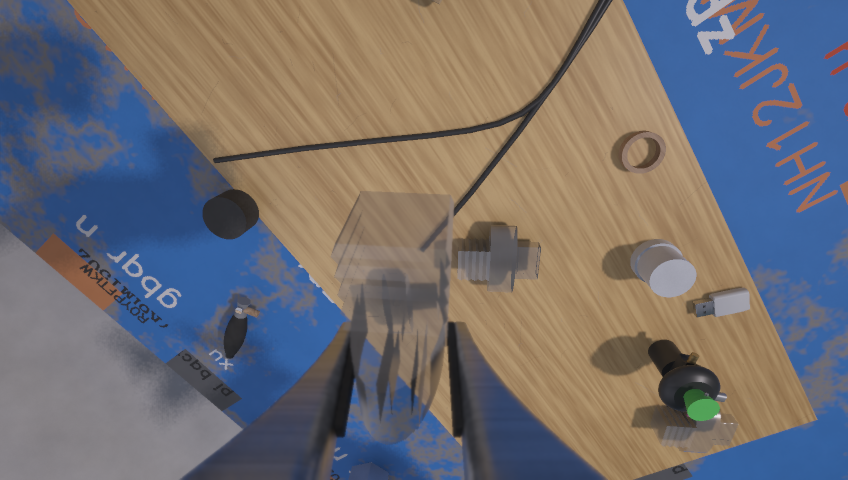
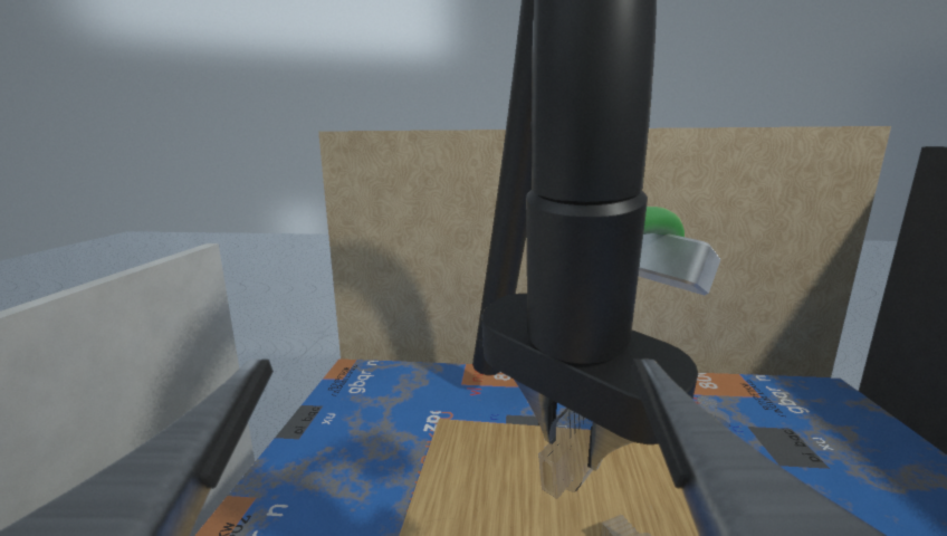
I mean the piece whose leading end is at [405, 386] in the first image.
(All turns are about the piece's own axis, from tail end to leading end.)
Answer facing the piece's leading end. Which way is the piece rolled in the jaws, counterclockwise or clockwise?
Counterclockwise

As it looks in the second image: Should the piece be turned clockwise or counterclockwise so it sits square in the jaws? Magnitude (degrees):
Clockwise, 5.4°

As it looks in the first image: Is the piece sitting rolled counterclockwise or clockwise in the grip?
Clockwise

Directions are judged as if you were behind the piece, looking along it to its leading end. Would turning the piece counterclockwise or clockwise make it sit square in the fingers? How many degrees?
Counterclockwise, 5.4°
